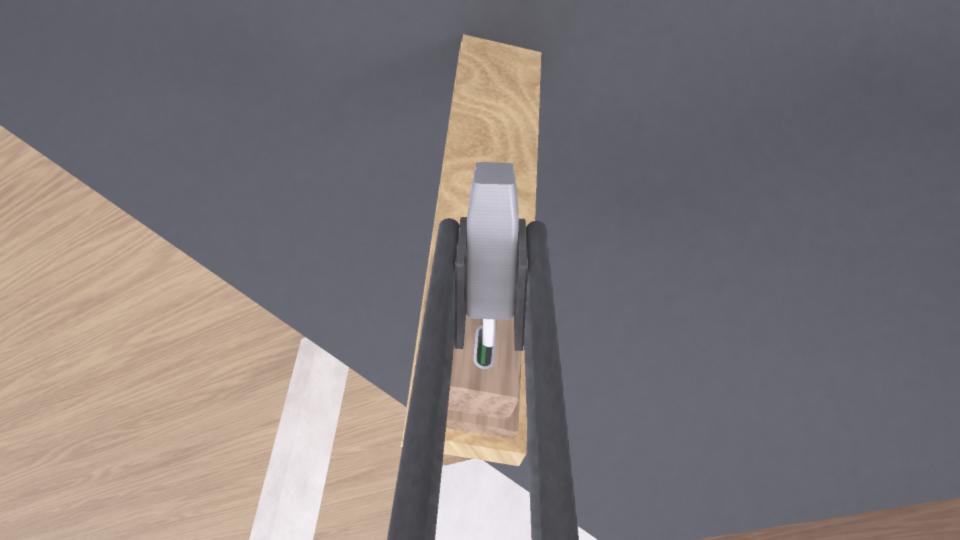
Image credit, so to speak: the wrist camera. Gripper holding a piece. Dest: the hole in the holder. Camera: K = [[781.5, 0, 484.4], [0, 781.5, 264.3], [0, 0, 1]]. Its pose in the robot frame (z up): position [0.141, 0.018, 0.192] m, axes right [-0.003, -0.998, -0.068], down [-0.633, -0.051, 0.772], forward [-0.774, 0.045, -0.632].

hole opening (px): (484, 346)
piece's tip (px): (489, 334)
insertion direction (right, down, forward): [-0.22, 0.61, 0.76]
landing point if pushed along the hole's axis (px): (484, 346)
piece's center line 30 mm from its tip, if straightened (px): (532, 229)
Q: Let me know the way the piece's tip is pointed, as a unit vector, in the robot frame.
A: [-0.93, 0.00, 0.37]
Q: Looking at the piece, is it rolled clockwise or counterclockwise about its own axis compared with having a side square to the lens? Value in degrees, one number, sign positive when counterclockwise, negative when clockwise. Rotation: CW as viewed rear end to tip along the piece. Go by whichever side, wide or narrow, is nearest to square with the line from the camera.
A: 0
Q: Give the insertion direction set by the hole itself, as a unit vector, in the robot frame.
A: [-0.98, 0.22, 0.00]
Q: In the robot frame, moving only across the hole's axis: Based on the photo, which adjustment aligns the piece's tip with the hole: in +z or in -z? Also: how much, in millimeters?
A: 0 mm
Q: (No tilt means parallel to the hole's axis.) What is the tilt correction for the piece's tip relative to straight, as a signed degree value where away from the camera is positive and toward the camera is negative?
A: +18°
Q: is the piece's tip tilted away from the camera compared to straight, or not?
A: no
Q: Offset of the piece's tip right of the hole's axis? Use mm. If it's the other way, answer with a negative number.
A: 0
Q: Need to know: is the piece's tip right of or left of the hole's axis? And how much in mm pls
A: 0 mm
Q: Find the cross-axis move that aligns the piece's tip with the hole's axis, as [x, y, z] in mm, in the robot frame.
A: [0.0, 0.0, 0.1]
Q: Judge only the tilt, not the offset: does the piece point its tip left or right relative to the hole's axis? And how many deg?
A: right, 17°
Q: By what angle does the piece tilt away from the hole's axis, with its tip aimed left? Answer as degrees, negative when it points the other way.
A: -17
